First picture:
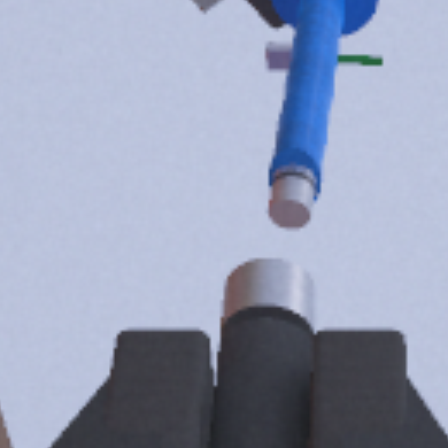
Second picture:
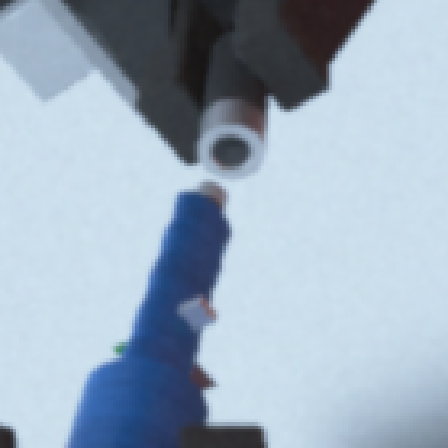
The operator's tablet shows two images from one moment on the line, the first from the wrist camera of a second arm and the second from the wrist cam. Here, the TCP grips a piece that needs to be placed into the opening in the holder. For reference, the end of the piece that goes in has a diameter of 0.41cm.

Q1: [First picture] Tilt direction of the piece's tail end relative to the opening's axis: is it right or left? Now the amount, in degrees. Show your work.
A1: Leading end at (289, 214)
30 mm back along its center line: (320, 16)
If it were straight, that would be at (298, 31)
The difference has a component of 21.7 px right
At about 9.22 px/mm, that's 21.7 / 9.22 = 2.4 mm
Its tail end leans asin(2.4 / 30) = 5° that way, so its leading end points left
Final answer: right, 5°
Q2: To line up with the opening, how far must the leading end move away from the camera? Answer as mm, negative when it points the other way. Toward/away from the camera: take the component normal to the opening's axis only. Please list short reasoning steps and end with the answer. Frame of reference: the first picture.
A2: The first picture: leading end at (289, 214), opening at (270, 290)
The second picture: leading end at (210, 194), opening at (231, 152)
Let g be the gap along the axis, d the offset away from the first picture's camera, and s the offset to the right in the first picture
s ≈ 1.4 mm
In the first picture it looks 7.0 mm out along the axis: 0.71 g - 0.71 d + 0.01 s = 7.0
In the second picture it looks 5.0 mm out along the axis: 0.56 g + 0.59 d + 0.58 s = 5.0
Solving: g = 8.7 mm, d = -1.1 mm
Final answer: 1.1
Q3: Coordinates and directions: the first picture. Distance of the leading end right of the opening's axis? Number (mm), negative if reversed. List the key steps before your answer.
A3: Leading end at (289, 214), opening at (270, 290)
Gap along the axis ≈ 8.7 mm
Pushed straight in, it lands at (286, 281)
Its miss has a component of 15.6 px right
Scale that way ≈ 11.52 px/mm
Offset = 15.6 / 11.52 = 1.4 mm
Final answer: 1.4
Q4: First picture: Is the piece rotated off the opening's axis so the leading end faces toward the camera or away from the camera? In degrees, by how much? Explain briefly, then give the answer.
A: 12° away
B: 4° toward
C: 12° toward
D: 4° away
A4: Leading end at (289, 214)
30 mm back along its center line: (320, 16)
If it were straight, that would be at (298, 31)
The difference has a component of 16.7 px toward the camera
At about 7.73 px/mm, that's 16.7 / 7.73 = 2.2 mm
Its tail end leans asin(2.2 / 30) = 4° that way, so its leading end points away from the camera
Final answer: D
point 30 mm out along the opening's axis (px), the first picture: (282, 87)
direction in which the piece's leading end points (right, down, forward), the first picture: [-0.08, 0.69, -0.72]
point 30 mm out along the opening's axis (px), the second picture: (213, 320)
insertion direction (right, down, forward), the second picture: [0.09, -0.64, 0.77]
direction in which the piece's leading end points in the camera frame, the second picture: [0.20, -0.62, 0.76]
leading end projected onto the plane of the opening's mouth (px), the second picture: (216, 151)
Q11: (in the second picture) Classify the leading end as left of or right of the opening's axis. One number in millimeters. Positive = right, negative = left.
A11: -1.8
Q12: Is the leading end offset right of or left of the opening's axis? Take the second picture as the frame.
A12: left
